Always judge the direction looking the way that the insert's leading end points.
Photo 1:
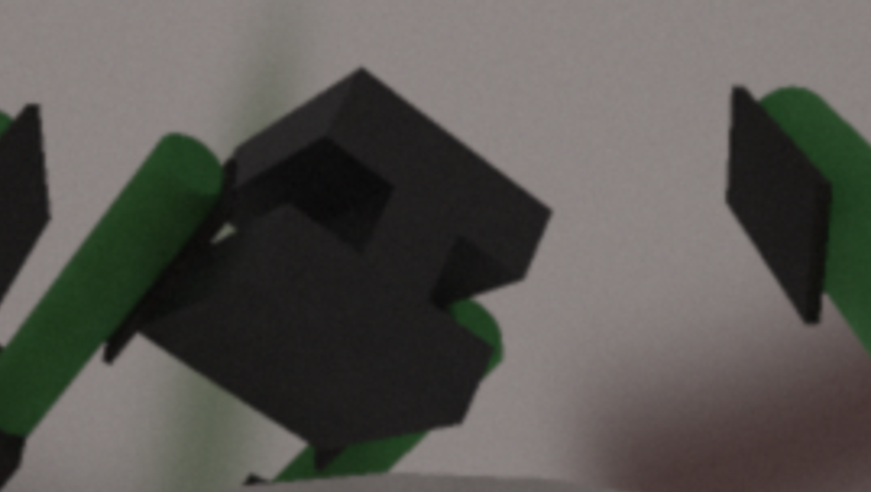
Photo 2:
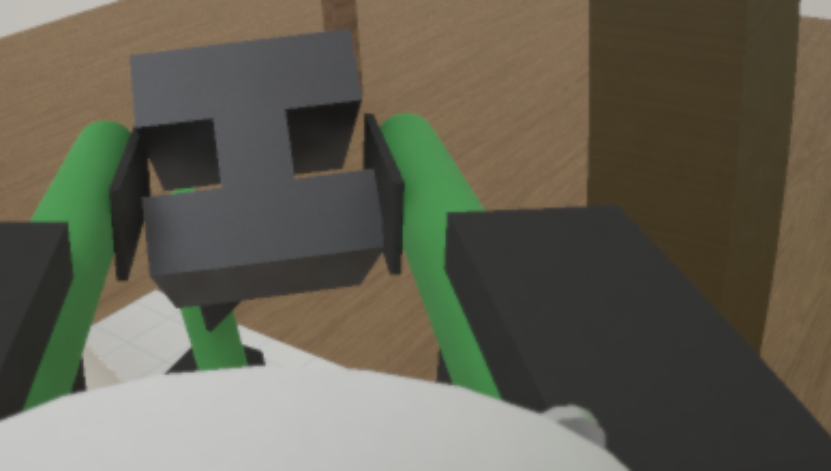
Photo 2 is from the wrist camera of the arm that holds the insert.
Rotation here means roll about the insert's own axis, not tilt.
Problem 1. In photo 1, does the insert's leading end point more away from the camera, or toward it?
toward
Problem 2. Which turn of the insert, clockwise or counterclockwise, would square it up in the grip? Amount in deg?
clockwise, 6°
